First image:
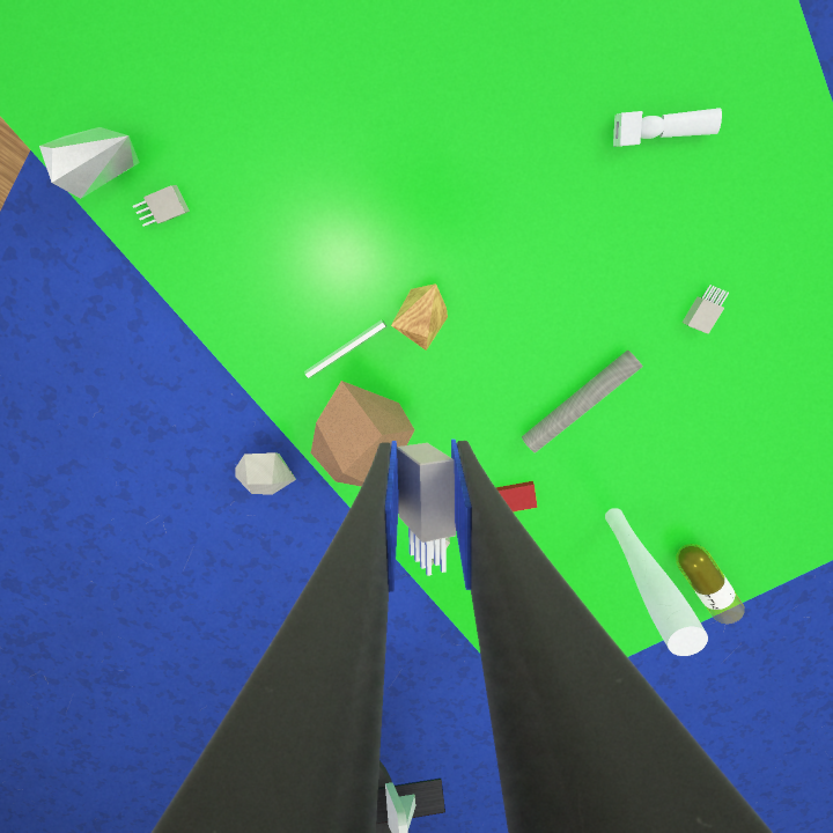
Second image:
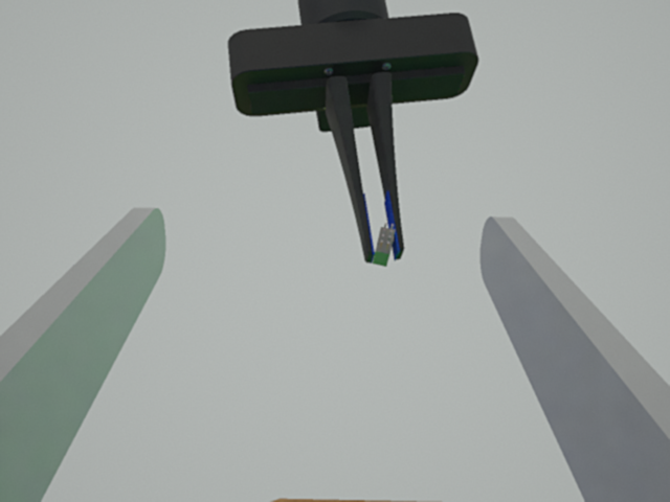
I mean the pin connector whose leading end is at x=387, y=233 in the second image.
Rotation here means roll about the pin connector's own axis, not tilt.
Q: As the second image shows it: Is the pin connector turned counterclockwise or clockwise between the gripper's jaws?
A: clockwise
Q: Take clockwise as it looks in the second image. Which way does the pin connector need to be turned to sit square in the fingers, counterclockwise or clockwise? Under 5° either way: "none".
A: counterclockwise
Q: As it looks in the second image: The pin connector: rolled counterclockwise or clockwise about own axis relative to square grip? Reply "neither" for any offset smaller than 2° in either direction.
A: clockwise
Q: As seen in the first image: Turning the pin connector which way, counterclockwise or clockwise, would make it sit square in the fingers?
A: clockwise
